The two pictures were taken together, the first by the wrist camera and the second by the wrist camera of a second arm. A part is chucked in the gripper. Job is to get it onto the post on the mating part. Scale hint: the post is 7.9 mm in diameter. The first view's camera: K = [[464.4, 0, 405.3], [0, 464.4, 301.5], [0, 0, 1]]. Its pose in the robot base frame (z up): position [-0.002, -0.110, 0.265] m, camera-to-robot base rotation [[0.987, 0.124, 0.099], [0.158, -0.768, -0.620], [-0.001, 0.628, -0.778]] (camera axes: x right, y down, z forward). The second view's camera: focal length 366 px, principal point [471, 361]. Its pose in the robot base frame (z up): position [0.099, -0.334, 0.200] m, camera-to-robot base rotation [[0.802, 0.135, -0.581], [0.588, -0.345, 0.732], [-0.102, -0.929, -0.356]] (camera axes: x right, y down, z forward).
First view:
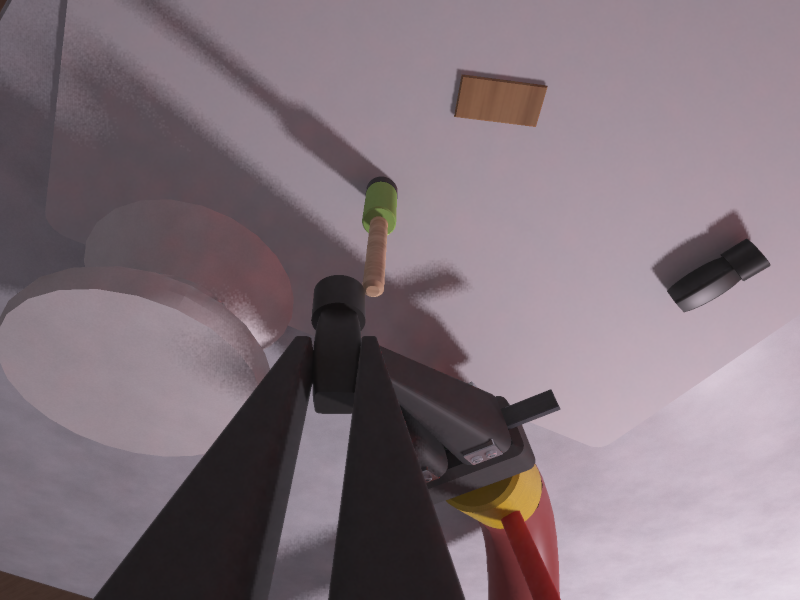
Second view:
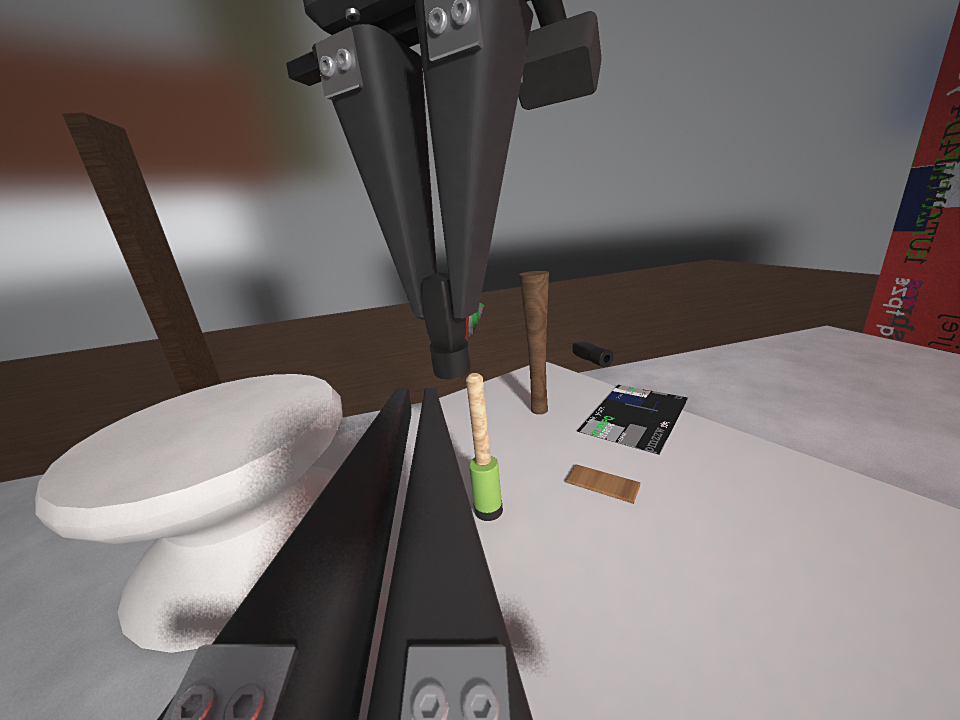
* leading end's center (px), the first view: [339, 293]
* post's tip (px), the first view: [372, 291]
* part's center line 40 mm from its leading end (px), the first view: [336, 388]
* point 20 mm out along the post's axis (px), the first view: [369, 328]
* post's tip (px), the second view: [473, 375]
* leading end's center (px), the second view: [452, 370]
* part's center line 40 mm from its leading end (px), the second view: [441, 288]
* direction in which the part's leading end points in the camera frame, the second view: [0.09, 0.87, 0.48]
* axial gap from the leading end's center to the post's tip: 1.3 mm
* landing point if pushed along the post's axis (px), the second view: [452, 372]
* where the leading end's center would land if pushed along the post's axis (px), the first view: [340, 290]

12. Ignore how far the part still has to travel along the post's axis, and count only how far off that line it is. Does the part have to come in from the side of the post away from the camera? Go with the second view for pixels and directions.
Yes

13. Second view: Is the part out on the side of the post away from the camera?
Yes

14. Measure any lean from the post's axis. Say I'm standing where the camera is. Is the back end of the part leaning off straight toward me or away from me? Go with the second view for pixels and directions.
Toward

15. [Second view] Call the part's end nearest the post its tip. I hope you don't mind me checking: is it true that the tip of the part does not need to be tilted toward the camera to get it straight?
No
